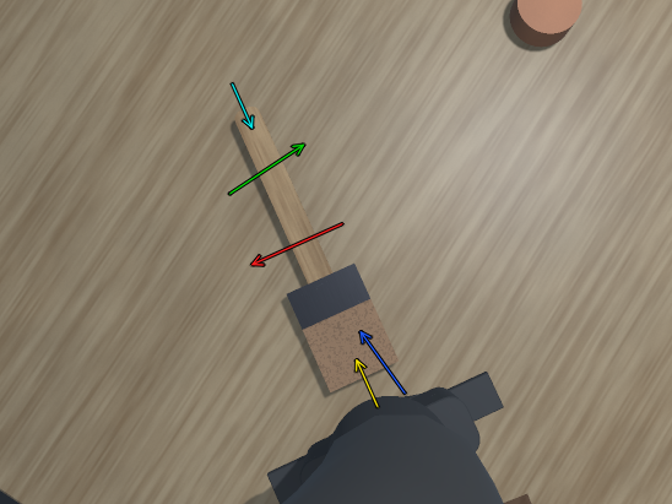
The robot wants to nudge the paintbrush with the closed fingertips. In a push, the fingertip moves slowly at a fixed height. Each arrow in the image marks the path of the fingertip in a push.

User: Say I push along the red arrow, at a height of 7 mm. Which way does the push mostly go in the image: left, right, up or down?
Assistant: left

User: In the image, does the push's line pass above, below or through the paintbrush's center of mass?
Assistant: Above it

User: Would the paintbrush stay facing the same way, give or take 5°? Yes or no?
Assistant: No
